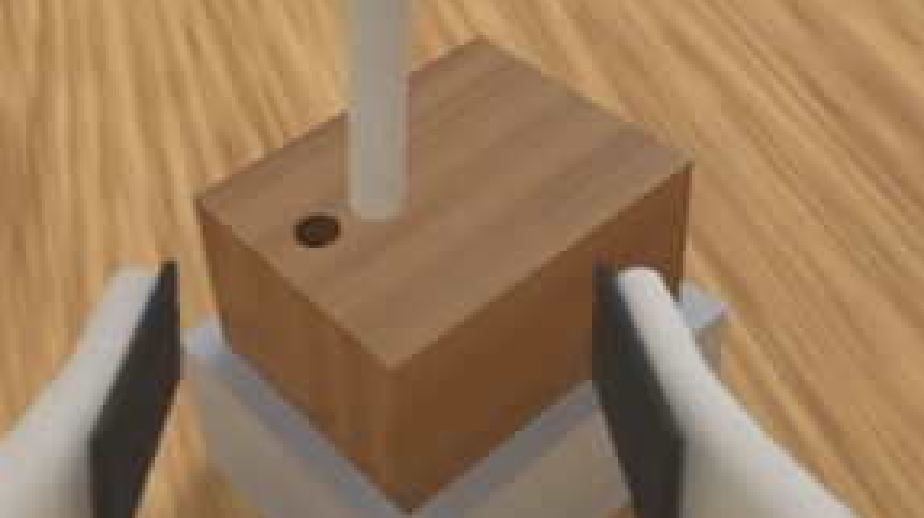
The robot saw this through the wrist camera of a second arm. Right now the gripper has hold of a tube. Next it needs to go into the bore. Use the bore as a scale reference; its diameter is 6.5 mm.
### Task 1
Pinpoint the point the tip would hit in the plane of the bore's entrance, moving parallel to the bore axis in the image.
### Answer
[389, 330]
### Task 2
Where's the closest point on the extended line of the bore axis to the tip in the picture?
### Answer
[300, 105]
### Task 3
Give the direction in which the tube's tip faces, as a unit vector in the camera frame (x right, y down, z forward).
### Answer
[-0.01, 0.74, 0.68]
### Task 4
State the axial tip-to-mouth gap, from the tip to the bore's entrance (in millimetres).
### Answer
21.2
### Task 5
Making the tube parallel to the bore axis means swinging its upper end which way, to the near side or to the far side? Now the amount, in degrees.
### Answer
5.0° to the far side
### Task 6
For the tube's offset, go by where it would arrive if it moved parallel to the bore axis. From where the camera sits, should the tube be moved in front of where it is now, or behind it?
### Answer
behind
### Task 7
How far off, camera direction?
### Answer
19.2 mm too close to the camera.
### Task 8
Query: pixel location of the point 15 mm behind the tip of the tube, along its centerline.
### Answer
[377, 101]
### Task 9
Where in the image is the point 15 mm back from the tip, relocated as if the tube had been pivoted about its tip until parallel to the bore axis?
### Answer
[365, 94]
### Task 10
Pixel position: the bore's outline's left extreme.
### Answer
[293, 233]
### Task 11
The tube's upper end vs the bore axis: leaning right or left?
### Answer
Right
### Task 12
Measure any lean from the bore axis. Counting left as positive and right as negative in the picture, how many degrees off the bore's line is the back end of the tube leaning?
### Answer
-4.2°
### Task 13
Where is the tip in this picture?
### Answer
[376, 200]
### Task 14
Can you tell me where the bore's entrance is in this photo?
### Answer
[317, 230]
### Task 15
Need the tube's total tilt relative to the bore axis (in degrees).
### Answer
6.5
